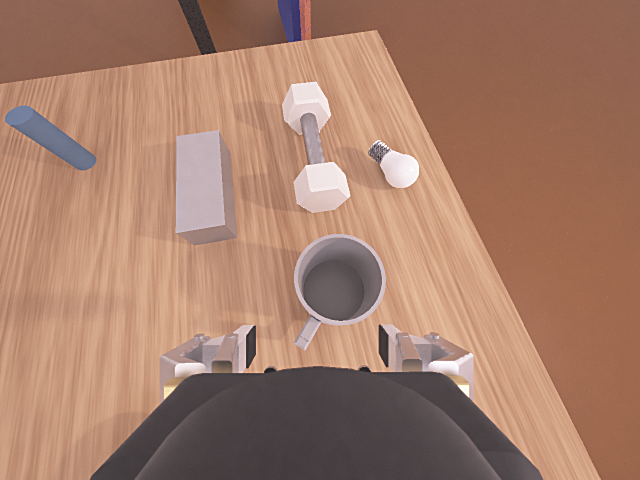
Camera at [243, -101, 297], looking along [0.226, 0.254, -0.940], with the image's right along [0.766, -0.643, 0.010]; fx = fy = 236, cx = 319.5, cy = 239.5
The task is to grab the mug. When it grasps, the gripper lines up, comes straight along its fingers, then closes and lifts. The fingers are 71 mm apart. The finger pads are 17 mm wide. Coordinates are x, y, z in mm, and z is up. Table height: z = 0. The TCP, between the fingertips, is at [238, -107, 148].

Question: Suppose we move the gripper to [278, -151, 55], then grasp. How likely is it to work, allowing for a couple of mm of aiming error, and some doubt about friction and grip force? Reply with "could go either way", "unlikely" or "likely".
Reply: unlikely

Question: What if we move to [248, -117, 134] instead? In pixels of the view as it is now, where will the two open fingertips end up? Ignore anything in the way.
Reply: [282, 340] and [394, 340]

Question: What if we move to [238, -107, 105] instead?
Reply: [270, 336] and [364, 335]

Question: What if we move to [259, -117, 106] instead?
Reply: [299, 328] and [392, 327]

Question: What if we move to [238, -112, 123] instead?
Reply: [269, 343] and [374, 342]
